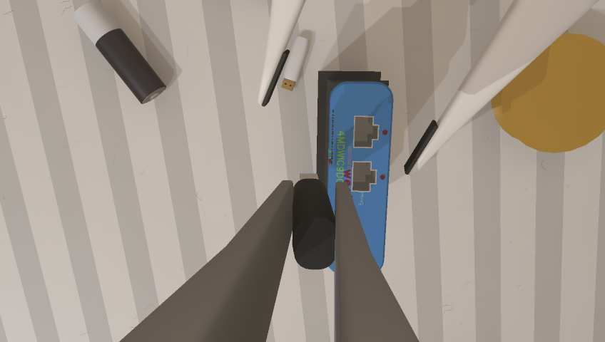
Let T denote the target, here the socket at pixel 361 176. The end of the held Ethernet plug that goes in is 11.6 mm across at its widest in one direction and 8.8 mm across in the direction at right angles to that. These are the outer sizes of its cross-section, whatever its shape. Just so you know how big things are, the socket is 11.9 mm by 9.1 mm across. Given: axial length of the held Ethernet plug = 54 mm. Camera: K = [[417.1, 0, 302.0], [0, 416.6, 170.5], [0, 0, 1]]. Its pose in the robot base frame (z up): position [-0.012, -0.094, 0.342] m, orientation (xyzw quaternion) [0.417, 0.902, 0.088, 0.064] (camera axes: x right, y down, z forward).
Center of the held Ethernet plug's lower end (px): (308, 188)
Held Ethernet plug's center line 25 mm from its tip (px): (310, 208)
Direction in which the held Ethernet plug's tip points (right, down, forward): [-0.02, -0.22, 0.98]
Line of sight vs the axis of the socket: 14°
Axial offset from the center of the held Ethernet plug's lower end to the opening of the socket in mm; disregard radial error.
Unclear from nearly end-on: about 4 to 22 mm. A side view would settle it.
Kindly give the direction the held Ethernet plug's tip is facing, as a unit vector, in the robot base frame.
[0.04, -0.05, -1.00]
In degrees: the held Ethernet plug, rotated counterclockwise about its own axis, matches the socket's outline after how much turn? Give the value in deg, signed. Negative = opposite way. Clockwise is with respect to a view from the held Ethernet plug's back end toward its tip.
0
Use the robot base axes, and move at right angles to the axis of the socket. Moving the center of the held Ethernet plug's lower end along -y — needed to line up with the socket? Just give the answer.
No
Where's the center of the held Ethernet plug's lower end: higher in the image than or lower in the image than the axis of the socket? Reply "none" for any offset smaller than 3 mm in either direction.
none
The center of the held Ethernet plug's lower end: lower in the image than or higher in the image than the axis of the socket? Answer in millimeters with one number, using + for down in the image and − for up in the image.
1.6
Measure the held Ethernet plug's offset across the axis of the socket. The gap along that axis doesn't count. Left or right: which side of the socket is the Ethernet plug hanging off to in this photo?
left
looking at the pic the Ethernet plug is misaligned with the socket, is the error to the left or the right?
to the left
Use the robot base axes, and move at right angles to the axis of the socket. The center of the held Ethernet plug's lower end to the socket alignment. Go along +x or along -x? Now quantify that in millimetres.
15.0 mm -x
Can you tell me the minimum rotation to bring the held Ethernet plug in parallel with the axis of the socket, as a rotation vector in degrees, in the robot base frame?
[3, 2, 0]
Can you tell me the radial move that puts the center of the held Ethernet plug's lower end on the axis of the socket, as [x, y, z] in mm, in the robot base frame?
[-15.0, 15.2, 0.0]
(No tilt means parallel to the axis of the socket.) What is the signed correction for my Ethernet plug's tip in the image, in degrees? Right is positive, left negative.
4°
